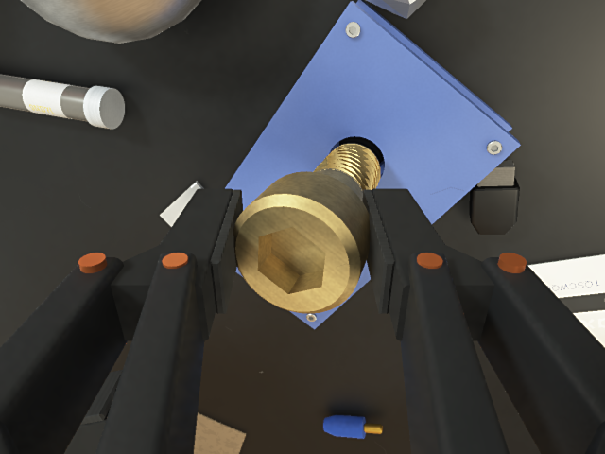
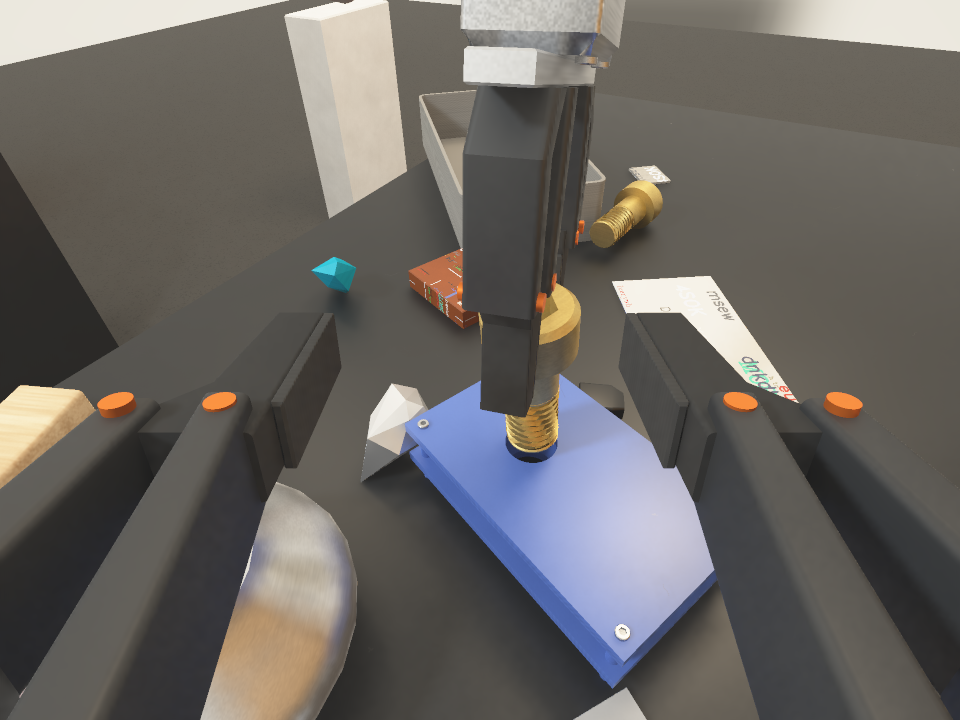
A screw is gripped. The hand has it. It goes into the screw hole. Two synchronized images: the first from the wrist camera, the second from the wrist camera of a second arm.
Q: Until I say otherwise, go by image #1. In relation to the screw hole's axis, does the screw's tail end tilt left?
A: yes
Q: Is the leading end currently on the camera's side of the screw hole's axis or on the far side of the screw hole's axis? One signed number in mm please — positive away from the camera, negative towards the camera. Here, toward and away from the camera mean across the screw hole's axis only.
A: 0
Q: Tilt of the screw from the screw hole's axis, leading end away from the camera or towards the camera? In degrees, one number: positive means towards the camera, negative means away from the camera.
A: -1.4
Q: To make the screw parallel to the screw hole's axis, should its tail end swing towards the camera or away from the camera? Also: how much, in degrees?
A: 1.4° away
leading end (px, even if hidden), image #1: (352, 170)
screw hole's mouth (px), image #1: (355, 164)
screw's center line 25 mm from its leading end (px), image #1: (334, 197)
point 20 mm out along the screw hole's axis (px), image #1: (346, 187)
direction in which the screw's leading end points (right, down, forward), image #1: [0.32, -0.43, 0.84]
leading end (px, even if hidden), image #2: (532, 433)
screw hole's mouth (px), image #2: (531, 441)
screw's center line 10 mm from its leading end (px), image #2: (531, 416)
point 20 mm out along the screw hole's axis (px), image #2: (533, 406)
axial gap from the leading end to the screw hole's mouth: 5 mm
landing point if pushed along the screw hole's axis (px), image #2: (531, 442)
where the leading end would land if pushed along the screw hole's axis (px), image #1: (355, 164)
